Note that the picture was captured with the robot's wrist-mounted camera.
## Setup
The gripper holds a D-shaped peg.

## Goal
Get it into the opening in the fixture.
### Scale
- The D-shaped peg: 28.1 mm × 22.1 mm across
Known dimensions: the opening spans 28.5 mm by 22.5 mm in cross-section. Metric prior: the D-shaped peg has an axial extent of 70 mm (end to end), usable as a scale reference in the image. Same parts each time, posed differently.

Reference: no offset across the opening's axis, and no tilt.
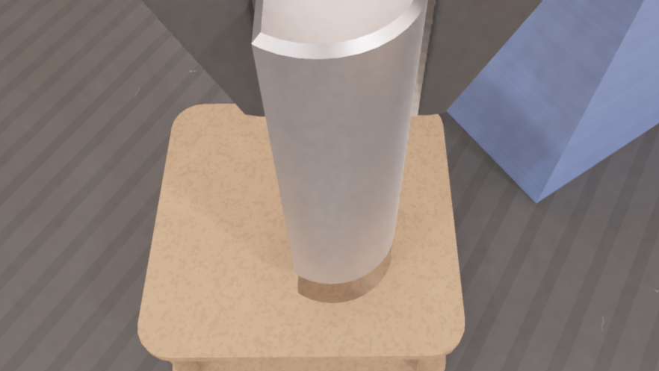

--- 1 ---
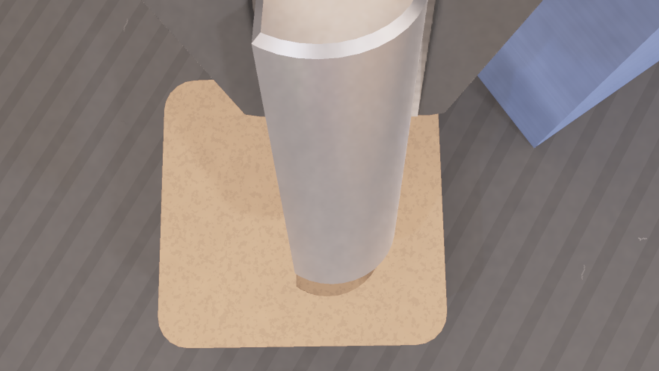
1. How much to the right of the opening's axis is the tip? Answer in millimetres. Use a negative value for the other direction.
2.6

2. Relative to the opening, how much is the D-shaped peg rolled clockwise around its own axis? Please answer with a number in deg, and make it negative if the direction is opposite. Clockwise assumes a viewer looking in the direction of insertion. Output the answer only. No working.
0

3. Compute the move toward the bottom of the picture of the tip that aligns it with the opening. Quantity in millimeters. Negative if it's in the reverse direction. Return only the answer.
0.9

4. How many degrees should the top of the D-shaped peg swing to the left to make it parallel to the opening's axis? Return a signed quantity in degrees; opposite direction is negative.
3

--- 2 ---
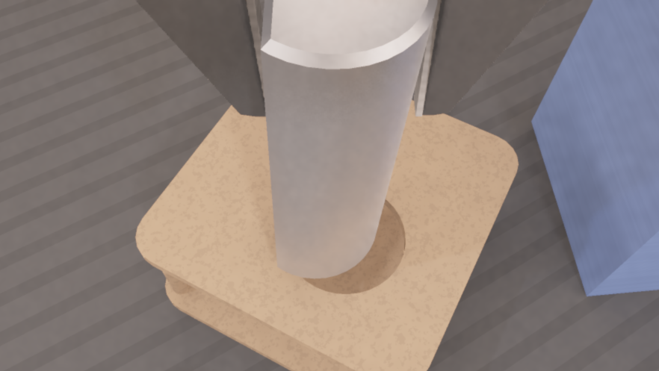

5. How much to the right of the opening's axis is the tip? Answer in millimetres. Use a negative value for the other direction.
-7.0

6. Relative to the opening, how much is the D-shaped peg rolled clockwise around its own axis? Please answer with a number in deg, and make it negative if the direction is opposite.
-28

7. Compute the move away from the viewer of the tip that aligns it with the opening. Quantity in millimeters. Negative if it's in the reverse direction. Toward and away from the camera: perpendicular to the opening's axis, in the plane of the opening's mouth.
-1.0

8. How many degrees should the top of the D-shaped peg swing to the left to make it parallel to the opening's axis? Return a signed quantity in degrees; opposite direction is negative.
2

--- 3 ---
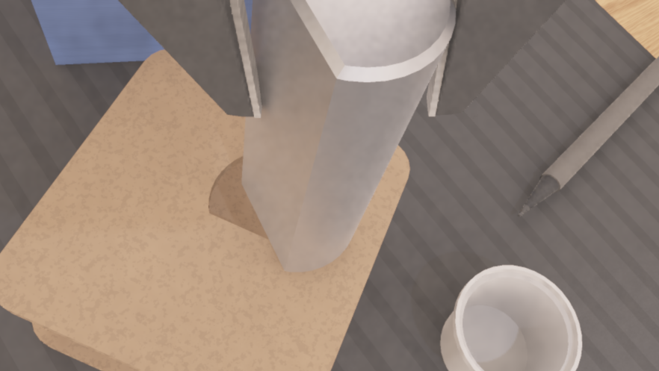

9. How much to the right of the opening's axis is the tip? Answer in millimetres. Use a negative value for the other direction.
5.4

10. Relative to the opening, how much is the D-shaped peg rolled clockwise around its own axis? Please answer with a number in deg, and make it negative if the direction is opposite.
41

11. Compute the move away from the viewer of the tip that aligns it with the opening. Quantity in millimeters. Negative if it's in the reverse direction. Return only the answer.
1.7

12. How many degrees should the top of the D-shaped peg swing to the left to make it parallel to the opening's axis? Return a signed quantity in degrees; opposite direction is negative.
0

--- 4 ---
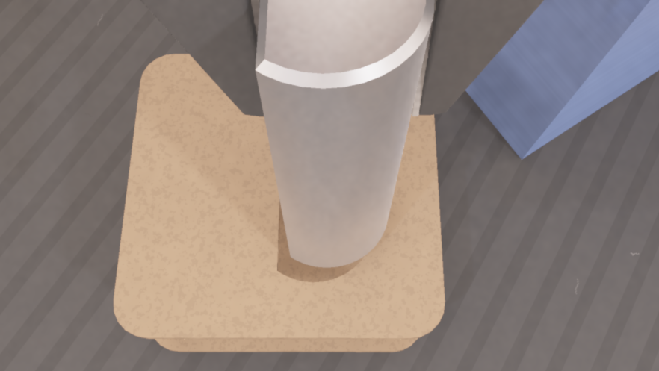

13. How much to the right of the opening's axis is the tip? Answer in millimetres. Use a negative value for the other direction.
3.0

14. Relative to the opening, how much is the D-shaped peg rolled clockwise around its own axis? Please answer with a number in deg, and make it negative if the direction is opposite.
0

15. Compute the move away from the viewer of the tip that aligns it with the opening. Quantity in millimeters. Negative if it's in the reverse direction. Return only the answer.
-1.9

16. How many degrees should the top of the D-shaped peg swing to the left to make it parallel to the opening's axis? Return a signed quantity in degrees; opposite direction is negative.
-1

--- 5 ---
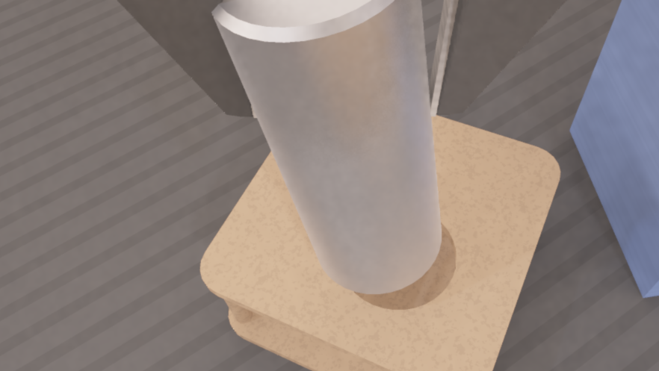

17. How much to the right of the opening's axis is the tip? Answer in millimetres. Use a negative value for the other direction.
-4.4

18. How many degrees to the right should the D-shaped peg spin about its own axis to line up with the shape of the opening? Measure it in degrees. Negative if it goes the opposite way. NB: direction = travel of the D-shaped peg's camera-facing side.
5

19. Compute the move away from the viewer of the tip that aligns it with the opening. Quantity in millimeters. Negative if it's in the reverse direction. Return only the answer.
2.7

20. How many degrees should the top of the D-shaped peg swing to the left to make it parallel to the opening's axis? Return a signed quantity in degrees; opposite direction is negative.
-7

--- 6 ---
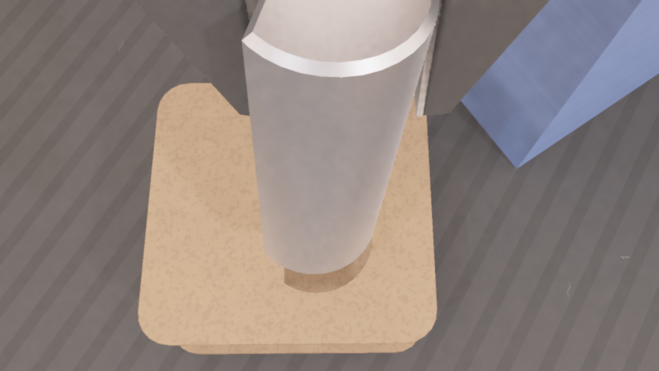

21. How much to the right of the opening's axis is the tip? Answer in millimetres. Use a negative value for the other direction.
0.0

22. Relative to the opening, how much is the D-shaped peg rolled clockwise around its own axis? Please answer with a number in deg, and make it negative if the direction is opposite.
15

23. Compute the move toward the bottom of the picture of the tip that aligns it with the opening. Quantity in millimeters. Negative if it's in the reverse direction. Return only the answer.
0.2

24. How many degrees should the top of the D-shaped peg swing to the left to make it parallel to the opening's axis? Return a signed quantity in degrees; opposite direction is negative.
5

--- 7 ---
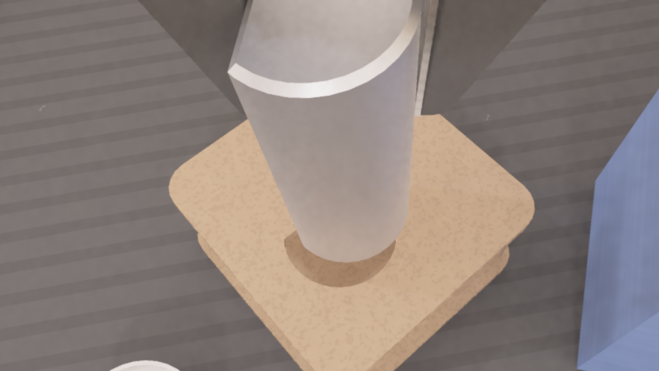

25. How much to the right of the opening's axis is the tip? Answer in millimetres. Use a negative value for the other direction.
2.3

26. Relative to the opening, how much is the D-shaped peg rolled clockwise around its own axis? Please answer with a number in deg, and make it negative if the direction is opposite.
-39

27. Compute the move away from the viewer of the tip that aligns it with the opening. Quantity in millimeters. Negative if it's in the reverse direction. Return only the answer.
-0.4

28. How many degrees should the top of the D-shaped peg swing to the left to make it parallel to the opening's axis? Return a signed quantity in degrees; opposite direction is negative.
-3
